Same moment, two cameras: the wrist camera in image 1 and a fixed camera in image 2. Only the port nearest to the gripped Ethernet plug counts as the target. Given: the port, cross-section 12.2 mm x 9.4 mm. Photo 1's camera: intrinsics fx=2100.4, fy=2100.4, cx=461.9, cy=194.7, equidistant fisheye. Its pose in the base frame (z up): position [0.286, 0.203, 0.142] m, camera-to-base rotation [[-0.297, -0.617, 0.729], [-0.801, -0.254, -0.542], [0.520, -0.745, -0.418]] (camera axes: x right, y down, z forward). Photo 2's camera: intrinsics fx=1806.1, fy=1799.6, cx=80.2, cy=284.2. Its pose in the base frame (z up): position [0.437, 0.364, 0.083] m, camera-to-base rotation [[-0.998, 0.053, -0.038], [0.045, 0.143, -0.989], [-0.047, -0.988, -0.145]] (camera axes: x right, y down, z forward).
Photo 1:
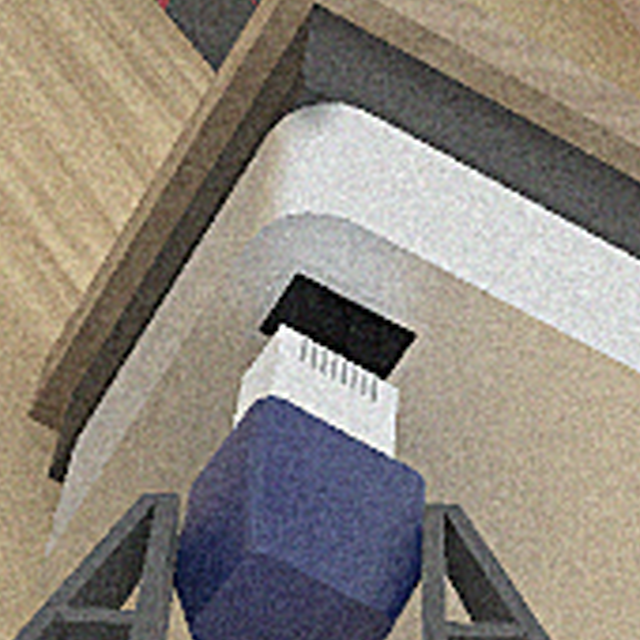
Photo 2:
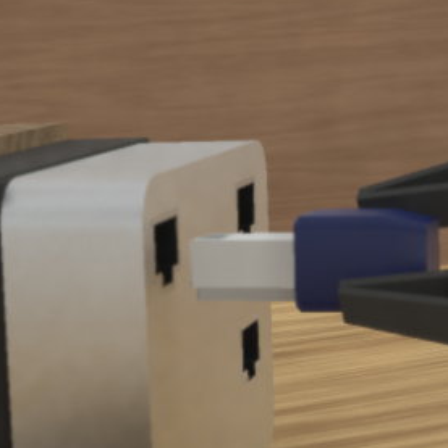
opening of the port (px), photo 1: [337, 332]
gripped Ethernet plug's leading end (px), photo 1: [320, 381]
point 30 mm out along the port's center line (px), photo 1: [313, 546]
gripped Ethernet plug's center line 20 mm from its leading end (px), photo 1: [302, 524]
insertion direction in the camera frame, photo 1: [0.01, -0.48, 0.88]
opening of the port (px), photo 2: [166, 244]
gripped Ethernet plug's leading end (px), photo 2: [200, 260]
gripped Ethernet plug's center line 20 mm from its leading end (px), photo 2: [341, 259]
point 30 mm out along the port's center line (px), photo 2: [376, 243]
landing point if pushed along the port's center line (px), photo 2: [166, 260]
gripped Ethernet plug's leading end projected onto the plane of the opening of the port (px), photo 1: [324, 349]
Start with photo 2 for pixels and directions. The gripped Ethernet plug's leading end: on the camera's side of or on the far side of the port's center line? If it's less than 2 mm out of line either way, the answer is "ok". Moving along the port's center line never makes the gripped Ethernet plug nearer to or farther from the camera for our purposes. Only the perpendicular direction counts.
ok
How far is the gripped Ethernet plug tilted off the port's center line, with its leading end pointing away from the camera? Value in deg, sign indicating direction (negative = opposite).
0.0
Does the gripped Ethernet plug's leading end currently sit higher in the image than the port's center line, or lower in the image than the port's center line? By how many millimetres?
2 mm lower
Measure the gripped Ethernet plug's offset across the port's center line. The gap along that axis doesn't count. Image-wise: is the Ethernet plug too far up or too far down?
Too far down
